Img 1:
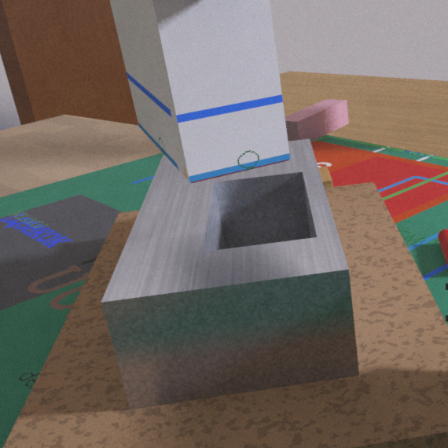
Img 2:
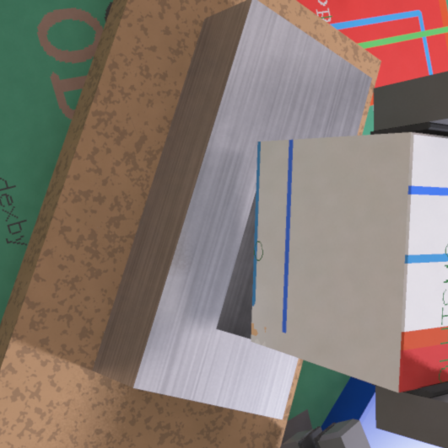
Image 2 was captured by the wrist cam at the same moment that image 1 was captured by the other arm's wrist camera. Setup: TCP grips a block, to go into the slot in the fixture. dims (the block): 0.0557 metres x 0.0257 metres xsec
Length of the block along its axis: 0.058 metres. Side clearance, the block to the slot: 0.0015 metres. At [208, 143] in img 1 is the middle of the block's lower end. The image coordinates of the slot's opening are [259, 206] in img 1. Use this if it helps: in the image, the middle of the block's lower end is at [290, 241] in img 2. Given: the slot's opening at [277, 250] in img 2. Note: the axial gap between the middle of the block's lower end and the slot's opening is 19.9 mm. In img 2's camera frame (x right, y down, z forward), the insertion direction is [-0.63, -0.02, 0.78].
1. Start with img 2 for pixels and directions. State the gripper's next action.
Tilt the block's back end 3.4 deg up in the image, pivoting on its leading end. Turn it 19.2 deg clockwise, as seen from its back end. Move the block 2.9 mm down in the image and 10.7 mm away from the camera. Then push it straight in.
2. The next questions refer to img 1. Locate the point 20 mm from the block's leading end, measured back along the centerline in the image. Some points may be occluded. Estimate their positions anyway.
[194, 69]
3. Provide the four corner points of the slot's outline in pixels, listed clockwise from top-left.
[213, 182], [302, 171], [317, 237], [202, 251]
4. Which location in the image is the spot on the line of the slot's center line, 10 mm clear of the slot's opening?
[254, 173]
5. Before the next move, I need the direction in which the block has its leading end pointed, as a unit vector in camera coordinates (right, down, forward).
[0.06, 0.87, 0.49]
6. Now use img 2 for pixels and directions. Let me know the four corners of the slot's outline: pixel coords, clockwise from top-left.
[268, 149], [332, 182], [287, 350], [216, 329]
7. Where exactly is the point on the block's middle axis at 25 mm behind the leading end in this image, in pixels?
[347, 249]
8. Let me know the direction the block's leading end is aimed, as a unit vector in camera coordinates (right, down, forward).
[-0.61, -0.08, 0.79]
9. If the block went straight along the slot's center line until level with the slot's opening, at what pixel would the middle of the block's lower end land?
[250, 240]
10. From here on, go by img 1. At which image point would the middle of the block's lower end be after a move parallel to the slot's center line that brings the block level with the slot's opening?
[220, 211]
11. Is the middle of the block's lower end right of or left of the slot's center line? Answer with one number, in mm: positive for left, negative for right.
11.0
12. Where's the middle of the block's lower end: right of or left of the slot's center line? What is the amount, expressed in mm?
11.0 mm left
